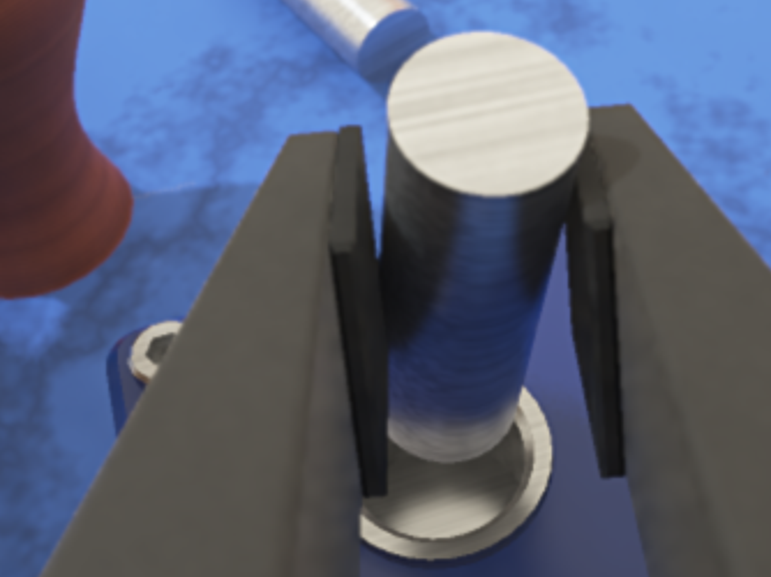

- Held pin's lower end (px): (444,391)
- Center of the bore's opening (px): (436,451)
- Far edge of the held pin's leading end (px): (437,324)
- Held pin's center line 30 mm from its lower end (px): (479,164)
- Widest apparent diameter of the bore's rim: 177 px
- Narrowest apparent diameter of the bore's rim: 156 px
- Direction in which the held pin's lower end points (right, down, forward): [-0.04, 0.62, 0.78]
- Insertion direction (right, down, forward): [0.09, 0.73, 0.68]
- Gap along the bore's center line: 7.0 mm
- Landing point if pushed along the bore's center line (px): (451,443)
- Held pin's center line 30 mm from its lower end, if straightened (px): (408,103)
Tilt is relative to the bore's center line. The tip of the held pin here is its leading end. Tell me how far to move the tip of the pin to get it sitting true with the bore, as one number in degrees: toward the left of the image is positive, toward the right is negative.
-7°
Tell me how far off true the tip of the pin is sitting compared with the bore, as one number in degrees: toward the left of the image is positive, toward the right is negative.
7°
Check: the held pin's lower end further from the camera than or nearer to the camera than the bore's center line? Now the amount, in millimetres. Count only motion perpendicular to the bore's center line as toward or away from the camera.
Further, 0.5 mm
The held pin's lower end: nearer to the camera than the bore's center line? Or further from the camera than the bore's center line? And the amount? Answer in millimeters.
Further, 0.5 mm
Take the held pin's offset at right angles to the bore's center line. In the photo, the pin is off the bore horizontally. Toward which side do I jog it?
The left side
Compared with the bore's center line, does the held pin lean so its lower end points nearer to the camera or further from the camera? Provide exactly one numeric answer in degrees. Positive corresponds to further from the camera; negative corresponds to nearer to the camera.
10
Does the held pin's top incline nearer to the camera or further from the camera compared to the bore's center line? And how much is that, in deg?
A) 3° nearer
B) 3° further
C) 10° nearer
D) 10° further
C
